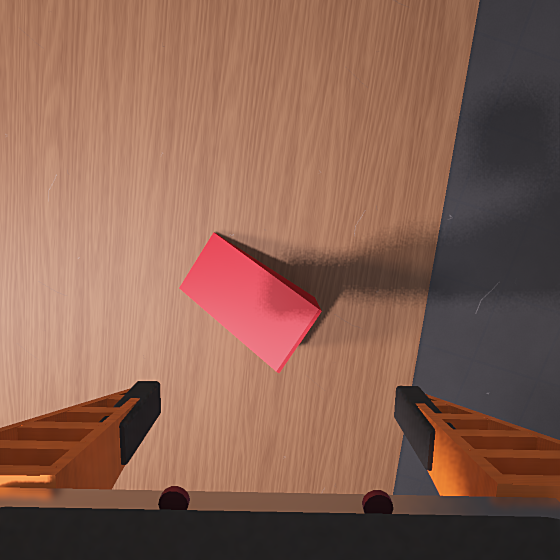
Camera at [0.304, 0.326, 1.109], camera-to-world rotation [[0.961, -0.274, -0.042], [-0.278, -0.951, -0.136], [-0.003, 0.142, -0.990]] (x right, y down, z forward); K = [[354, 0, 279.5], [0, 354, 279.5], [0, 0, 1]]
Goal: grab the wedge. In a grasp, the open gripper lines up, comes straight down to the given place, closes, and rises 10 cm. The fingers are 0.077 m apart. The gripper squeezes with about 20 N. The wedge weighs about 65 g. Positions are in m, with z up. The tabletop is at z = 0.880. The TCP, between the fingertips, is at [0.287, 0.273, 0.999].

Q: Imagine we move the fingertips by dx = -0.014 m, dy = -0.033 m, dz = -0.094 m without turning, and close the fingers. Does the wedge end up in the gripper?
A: No

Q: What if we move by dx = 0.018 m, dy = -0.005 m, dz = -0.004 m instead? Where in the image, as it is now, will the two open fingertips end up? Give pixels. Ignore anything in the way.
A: [219, 391] and [444, 395]

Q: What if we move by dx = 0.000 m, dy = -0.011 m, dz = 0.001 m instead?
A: [170, 429] and [403, 434]

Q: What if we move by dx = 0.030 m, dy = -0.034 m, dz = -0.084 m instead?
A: [278, 368] and [412, 371]

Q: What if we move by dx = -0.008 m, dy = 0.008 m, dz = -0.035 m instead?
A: [164, 345] and [345, 349]

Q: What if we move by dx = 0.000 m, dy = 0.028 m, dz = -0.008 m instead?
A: [142, 311] and [367, 316]

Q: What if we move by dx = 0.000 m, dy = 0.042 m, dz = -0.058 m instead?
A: [173, 259] and [335, 262]

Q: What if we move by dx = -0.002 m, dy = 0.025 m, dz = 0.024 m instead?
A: [87, 355] and [392, 361]
